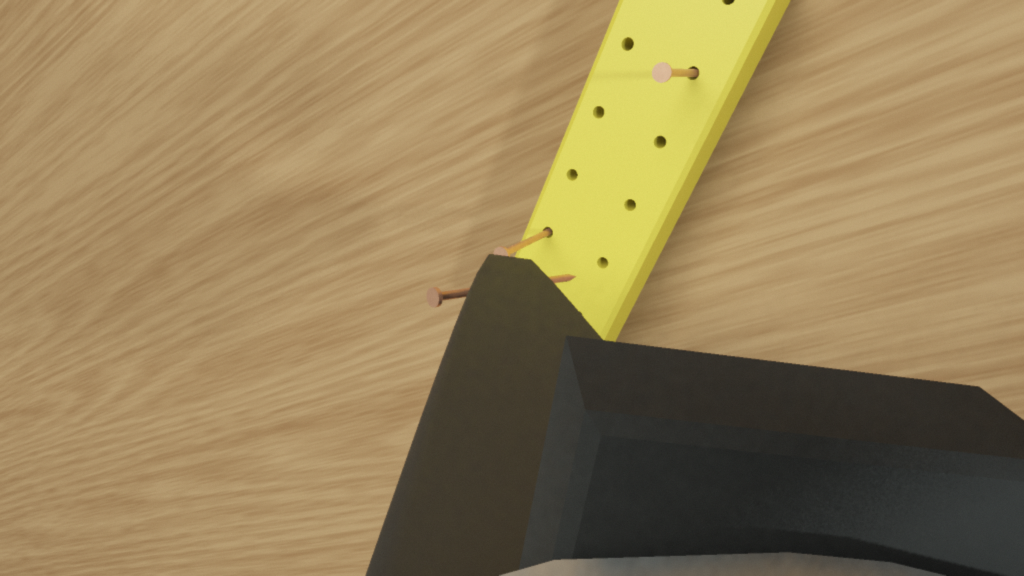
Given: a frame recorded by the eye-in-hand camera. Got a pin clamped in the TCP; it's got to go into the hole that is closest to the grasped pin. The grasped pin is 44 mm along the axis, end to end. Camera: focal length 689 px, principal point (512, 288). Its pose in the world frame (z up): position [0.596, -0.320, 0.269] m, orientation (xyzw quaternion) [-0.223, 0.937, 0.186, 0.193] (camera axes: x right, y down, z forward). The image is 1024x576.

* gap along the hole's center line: 24 mm
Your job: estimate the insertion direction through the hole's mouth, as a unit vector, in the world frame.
[0.00, 0.00, -1.00]
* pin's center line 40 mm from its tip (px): (448, 295)
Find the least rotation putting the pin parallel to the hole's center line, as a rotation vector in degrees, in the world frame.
[2, -20, 0]
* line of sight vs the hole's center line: 24°
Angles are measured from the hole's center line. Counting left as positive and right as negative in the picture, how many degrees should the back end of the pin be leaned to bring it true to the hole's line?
-19°
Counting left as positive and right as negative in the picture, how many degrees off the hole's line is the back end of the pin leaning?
19°
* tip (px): (575, 276)
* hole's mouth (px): (602, 262)
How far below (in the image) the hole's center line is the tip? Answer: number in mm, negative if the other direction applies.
-2
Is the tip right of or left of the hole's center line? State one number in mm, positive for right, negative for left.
1
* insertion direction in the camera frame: [0.45, -0.26, 0.86]
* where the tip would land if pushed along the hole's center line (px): (608, 254)
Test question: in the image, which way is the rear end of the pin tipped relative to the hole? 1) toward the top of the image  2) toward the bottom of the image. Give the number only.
1
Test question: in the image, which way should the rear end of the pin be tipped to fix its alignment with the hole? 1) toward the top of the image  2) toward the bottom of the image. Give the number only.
2
